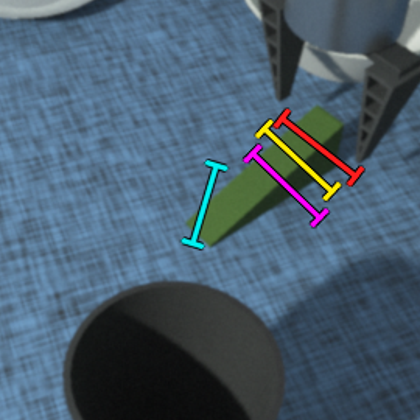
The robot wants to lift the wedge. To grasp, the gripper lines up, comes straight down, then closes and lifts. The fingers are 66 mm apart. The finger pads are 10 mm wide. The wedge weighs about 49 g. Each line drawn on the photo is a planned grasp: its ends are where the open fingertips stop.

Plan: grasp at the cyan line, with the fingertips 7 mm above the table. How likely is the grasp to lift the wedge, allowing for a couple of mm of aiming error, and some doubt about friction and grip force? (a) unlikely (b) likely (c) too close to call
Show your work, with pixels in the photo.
Open fingertips: [192, 243] and [216, 165]
Way in: clear.
The fingers overlap it by 3 mm from their tips.
They meet a corner or a slope.
That's too steep for friction to hold.
Answer: a
